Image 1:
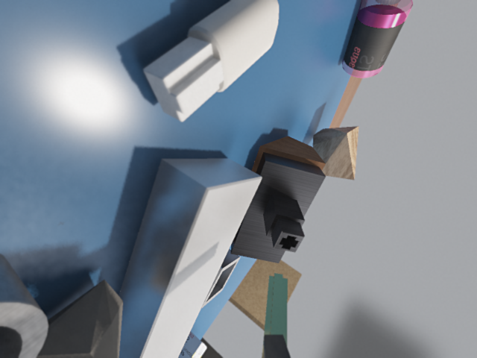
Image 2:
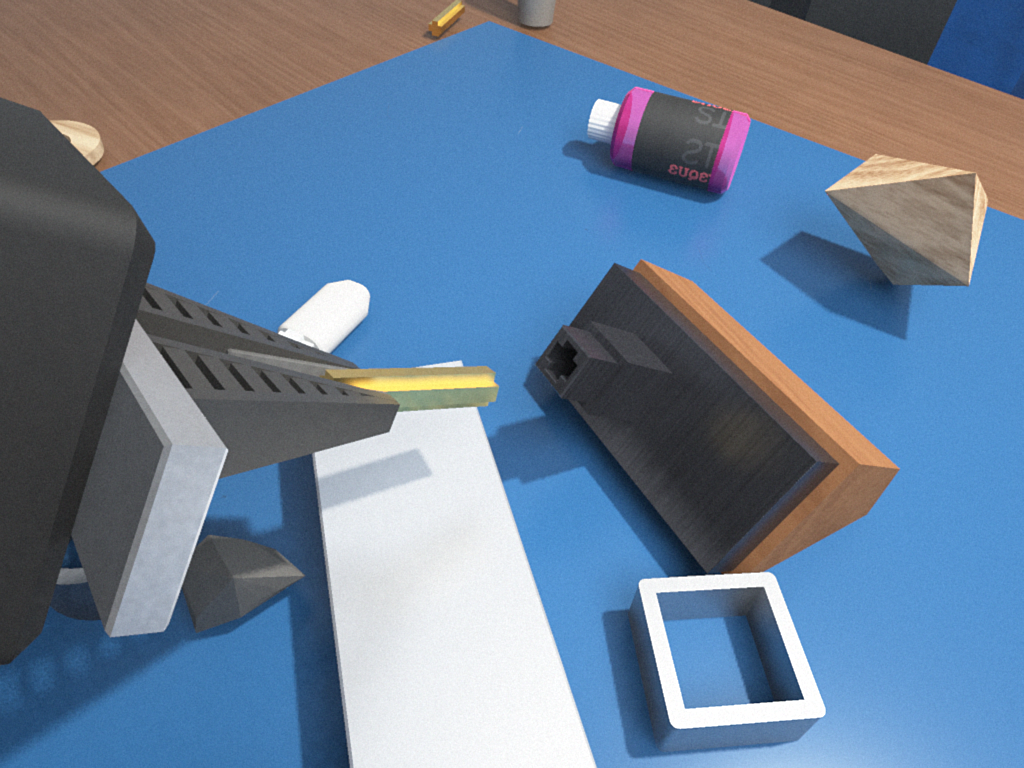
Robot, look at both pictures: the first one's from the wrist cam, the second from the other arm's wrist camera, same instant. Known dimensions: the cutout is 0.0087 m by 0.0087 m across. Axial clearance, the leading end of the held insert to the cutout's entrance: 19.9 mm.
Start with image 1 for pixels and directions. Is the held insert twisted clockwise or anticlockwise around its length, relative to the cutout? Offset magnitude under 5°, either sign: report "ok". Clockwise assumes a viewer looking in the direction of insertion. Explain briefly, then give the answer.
Across its tip, its midline runs from (268, 278) to (287, 281)
Matched to the cutout, that would run from (269, 276) to (286, 283)
So it's rolled about 16° anticlockwise
Answer: anticlockwise

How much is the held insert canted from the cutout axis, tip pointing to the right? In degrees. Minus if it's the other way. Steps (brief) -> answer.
Tip at (277, 279)
20 mm back along its center line: (275, 328)
If it were straight, that would be at (286, 331)
The difference has a component of 10.3 px to the left
At about 2.91 px/mm, that's 10.3 / 2.91 = 3.5 mm
Its tail end leans asin(3.5 / 20) = 10° that way, so its tip points to the right
Answer: 10

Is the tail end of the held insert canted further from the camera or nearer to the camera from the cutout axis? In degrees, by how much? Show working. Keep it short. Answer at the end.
Tip at (277, 279)
20 mm back along its center line: (275, 328)
If it were straight, that would be at (286, 331)
The difference has a component of 2.9 px nearer to the camera
At about 1.56 px/mm, that's 2.9 / 1.56 = 1.9 mm
Its tail end leans asin(1.9 / 20) = 5° that way, so its tip points further from the camera
Answer: nearer, 5°

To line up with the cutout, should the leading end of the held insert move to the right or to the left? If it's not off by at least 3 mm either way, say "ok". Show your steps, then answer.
Tip at (277, 279), cutout at (289, 242)
Gap along the axis ≈ 19.9 mm
Pushed straight in, it lands at (271, 244)
Its miss has a component of 17.2 px to the left
Scale that way ≈ 2.01 px/mm
Offset = 17.2 / 2.01 = 8.6 mm
Answer: right
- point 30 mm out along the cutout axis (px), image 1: (304, 301)
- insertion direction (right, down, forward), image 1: [0.00, -0.49, 0.87]
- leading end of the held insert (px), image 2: (487, 386)
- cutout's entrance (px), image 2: (561, 360)
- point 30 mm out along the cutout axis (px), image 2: (463, 338)
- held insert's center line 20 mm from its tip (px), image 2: (403, 389)
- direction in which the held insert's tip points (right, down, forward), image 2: [0.78, -0.03, 0.63]
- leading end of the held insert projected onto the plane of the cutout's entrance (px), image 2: (549, 396)
